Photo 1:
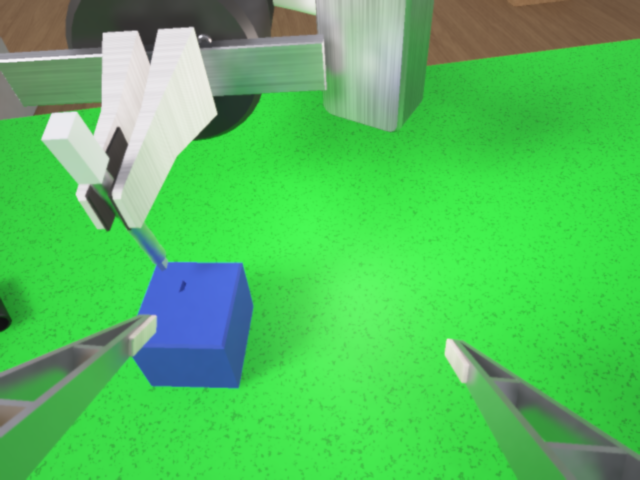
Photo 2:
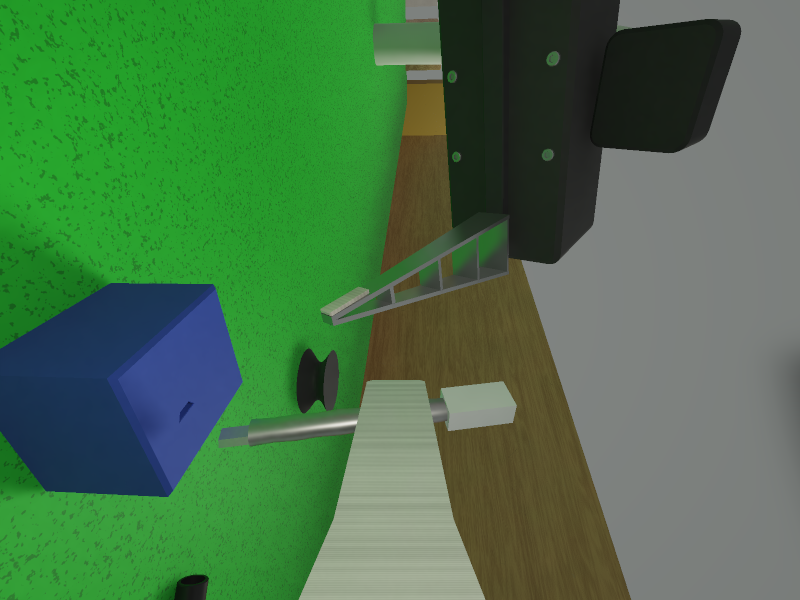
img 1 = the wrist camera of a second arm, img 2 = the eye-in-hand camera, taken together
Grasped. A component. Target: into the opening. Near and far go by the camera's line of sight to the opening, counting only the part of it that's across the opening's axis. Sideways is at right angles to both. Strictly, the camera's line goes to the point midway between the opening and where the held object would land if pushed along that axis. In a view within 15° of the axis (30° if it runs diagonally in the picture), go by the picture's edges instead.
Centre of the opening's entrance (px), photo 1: (183, 286)
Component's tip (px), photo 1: (165, 265)
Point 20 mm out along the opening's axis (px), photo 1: (167, 249)
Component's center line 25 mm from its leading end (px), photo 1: (137, 227)
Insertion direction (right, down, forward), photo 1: [0.05, 0.69, 0.73]
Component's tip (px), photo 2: (220, 436)
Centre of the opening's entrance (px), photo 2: (185, 409)
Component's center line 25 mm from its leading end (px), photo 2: (331, 422)
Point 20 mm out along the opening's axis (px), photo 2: (270, 412)
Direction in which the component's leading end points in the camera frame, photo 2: [-0.99, 0.08, -0.14]
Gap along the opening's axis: 8.5 mm
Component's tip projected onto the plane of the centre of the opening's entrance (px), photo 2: (185, 434)
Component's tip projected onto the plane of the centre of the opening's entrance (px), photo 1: (171, 279)
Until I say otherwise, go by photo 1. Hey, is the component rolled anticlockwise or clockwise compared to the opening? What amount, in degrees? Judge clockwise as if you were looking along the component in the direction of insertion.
2 degrees anticlockwise
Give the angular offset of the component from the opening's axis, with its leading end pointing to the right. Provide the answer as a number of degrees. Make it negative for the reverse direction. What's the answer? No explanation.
7
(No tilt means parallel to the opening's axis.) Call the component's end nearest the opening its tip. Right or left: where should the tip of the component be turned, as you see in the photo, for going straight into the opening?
left
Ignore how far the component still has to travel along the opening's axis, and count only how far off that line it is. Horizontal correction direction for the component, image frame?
right
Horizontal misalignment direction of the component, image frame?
left
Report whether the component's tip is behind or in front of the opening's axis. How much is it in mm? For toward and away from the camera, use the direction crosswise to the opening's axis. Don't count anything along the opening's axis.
5.1 mm behind
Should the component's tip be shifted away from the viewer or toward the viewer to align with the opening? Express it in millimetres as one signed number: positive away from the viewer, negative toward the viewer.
-5.1
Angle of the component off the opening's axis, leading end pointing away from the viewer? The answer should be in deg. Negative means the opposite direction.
10
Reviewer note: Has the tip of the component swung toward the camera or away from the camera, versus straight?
The tip has swung 10° away from the camera.
